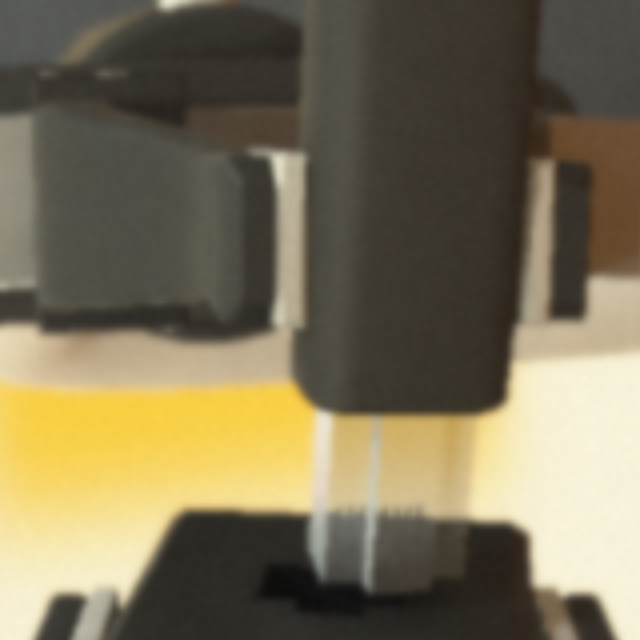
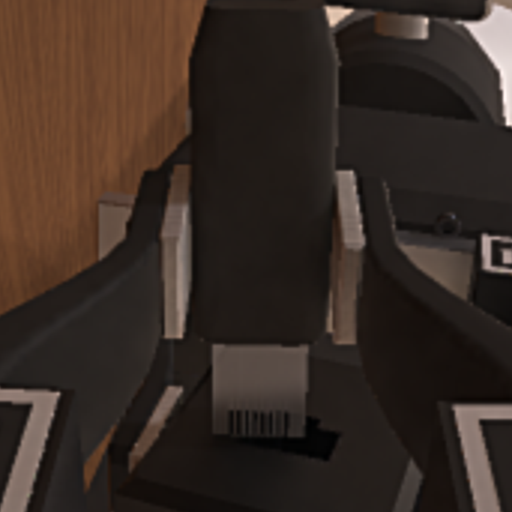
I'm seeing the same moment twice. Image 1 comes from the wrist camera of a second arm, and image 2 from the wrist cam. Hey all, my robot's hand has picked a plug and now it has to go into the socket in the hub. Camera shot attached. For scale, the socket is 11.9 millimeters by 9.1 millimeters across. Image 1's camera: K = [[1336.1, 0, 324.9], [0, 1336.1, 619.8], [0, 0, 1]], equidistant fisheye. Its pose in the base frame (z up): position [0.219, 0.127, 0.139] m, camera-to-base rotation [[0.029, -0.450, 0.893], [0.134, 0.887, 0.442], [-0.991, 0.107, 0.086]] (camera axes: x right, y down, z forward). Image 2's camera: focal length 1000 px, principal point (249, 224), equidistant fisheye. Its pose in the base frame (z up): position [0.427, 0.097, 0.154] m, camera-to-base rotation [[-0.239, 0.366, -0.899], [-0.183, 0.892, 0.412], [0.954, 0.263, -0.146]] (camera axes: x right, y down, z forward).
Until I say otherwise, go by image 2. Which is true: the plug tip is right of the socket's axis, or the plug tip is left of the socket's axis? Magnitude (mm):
Left, 4.3 mm
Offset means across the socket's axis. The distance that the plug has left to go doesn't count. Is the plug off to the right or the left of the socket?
It's off to the left.
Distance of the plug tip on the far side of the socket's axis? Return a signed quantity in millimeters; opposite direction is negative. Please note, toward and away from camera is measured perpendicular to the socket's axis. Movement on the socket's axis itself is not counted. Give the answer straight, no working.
0.4
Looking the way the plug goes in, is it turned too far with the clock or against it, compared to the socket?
Against it
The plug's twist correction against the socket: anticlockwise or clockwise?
The twist correction is clockwise.
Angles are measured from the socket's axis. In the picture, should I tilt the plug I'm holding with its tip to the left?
Yes
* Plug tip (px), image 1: (385, 565)
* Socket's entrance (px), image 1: (333, 584)
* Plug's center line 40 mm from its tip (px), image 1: (417, 74)
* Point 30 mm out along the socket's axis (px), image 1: (333, 225)
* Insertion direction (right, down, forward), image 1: [0.00, 0.89, 0.45]
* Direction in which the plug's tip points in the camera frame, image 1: [-0.05, 0.89, 0.45]
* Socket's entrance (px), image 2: (291, 437)
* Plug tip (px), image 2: (259, 422)
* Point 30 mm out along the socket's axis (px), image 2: (310, 225)
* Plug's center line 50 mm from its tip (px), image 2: (264, 39)
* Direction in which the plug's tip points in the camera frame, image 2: [-0.01, 0.92, 0.38]
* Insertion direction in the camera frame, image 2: [-0.06, 0.92, 0.39]
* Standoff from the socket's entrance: 1.6 mm
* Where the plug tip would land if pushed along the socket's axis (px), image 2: (258, 433)
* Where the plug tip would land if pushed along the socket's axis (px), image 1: (384, 583)
